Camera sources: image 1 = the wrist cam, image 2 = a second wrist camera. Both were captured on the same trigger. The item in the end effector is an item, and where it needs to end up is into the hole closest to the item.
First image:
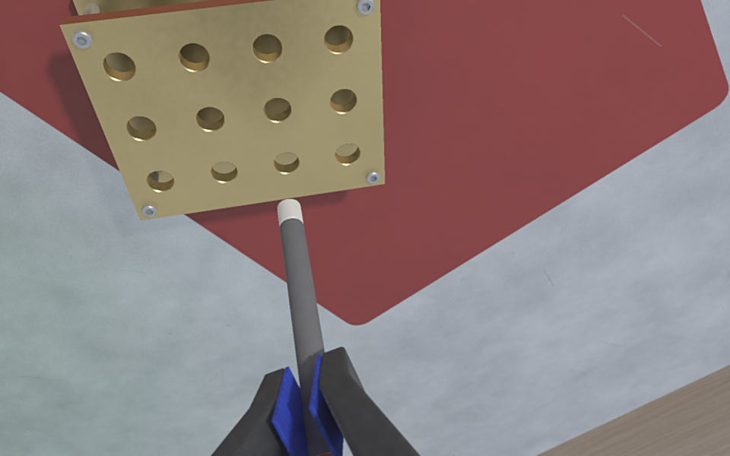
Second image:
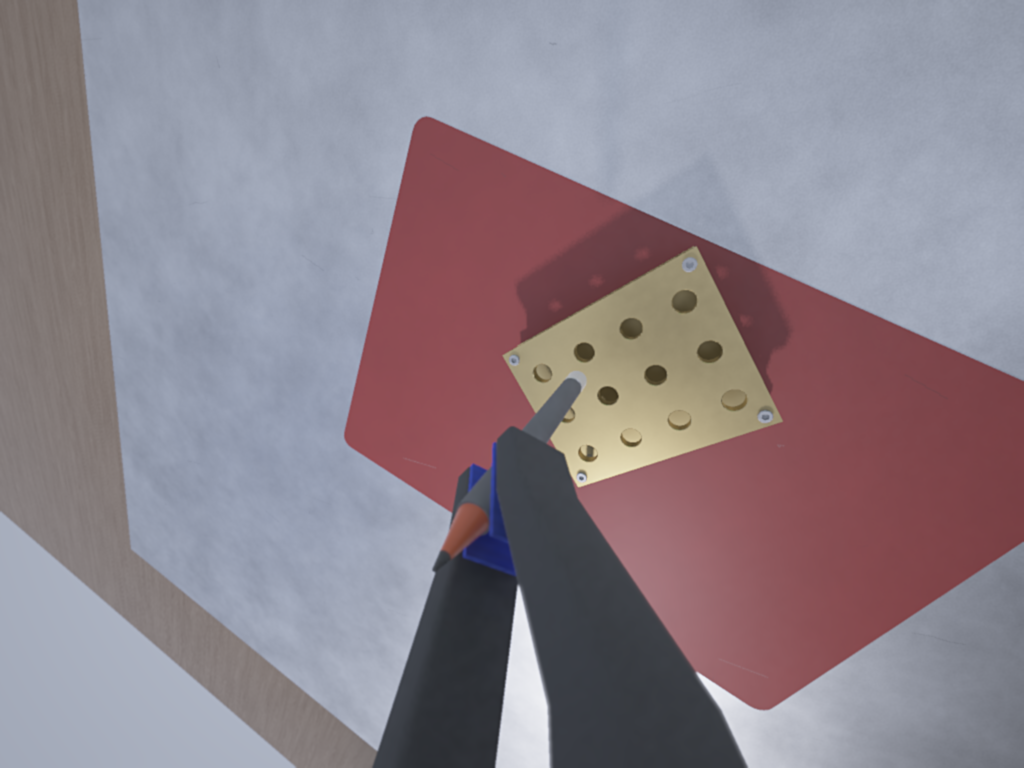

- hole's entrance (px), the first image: [286, 163]
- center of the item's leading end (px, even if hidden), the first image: [288, 206]
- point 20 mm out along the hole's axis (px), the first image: [290, 193]
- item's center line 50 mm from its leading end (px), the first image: [303, 307]
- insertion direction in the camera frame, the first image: [-0.18, -0.68, 0.71]
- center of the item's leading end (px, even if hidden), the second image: [577, 379]
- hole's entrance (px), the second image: [584, 352]
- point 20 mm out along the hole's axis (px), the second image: [575, 362]
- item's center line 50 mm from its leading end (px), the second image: [543, 424]
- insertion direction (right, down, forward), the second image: [0.36, -0.32, 0.88]
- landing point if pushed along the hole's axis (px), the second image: [591, 360]
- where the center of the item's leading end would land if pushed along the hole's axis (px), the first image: [281, 153]
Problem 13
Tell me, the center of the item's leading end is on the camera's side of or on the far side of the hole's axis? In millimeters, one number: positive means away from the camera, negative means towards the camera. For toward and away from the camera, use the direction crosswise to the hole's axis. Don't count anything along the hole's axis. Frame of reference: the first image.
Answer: -5
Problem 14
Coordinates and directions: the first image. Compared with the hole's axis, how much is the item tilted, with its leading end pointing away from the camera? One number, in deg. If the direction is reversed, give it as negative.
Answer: 0
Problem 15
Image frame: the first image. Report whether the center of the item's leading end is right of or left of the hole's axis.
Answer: left
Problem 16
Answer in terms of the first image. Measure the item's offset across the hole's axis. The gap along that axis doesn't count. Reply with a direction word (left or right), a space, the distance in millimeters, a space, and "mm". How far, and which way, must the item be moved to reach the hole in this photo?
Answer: right 2 mm
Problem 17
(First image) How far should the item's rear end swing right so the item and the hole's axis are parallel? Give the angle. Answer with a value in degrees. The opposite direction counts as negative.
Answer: 0
